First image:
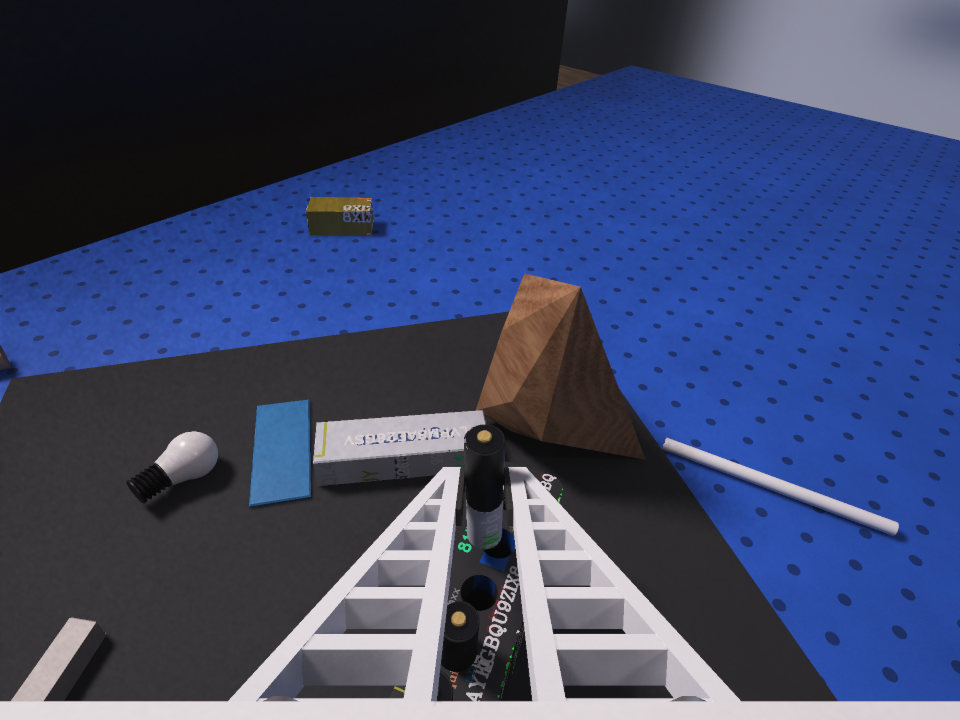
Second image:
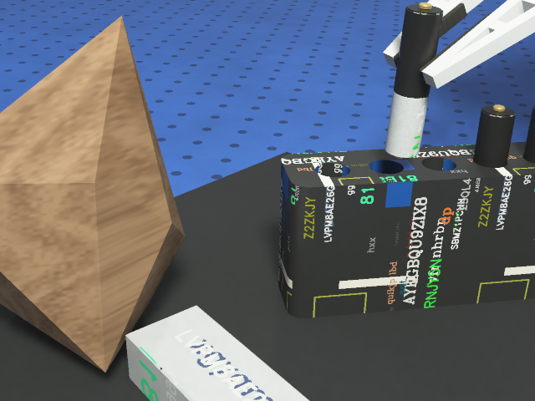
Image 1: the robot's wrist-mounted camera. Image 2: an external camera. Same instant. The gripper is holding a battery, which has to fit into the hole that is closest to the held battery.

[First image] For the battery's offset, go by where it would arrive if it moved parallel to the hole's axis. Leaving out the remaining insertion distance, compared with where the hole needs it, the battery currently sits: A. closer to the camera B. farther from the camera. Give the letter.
A
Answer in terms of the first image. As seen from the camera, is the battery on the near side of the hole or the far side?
near
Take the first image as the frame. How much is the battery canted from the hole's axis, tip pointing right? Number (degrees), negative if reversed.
3
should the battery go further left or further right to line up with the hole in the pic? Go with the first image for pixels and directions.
further right
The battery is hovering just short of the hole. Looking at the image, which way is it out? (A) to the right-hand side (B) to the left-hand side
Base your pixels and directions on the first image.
B
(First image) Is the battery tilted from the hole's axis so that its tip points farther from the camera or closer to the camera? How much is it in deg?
1° farther
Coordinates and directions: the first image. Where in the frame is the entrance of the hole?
(498, 542)
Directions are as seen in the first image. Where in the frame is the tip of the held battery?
(484, 534)
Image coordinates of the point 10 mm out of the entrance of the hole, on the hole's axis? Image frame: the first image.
(500, 524)
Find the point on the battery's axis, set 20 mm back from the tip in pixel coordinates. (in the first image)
(484, 495)
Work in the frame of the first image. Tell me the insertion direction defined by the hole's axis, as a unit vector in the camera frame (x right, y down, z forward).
[-0.06, 0.76, 0.65]
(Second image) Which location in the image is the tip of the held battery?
(401, 151)
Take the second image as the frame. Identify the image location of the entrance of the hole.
(386, 166)
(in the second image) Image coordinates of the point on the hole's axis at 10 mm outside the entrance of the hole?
(389, 137)
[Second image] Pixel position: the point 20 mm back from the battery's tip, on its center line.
(411, 90)
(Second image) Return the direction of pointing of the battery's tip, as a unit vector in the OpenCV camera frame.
[-0.06, 0.87, 0.49]
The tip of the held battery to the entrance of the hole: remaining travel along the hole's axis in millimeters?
6.8 mm
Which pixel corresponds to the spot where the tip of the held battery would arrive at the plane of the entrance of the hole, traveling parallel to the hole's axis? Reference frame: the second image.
(399, 171)
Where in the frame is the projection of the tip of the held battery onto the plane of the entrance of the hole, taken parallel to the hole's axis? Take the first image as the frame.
(483, 546)
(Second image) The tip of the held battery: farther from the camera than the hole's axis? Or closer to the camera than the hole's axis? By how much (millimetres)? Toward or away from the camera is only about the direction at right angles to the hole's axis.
2.6 mm closer
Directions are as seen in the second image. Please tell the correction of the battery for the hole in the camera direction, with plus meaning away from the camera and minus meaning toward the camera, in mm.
+2.6 mm
